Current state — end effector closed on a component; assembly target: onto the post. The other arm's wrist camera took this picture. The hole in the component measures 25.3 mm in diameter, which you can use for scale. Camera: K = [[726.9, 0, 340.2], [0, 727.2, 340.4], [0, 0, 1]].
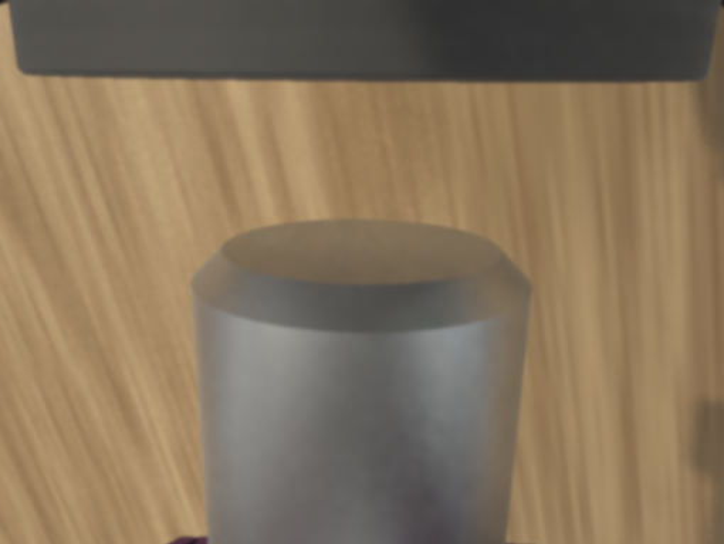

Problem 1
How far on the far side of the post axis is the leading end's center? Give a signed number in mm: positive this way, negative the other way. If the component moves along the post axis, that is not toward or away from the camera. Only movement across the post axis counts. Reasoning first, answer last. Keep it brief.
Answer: Leading end at [359, 76], post at [361, 245]
Gap along the axis ≈ 10.2 mm
Pushed straight on, it lands at [356, 246]
Its miss has a component of 0.8 px to the near side
Scale that way ≈ 3.59 px/mm
Offset = 0.8 / 3.59 = 0.2 mm
Answer: -0.2
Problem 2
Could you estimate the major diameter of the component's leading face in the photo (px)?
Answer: 689
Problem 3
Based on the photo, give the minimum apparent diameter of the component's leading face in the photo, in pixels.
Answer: 10
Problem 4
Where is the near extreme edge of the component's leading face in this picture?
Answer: [357, 82]
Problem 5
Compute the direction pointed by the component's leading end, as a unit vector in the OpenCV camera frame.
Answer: [-0.01, 0.94, 0.35]
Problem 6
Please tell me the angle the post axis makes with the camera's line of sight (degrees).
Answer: 77
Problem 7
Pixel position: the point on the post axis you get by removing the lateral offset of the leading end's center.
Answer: [363, 76]
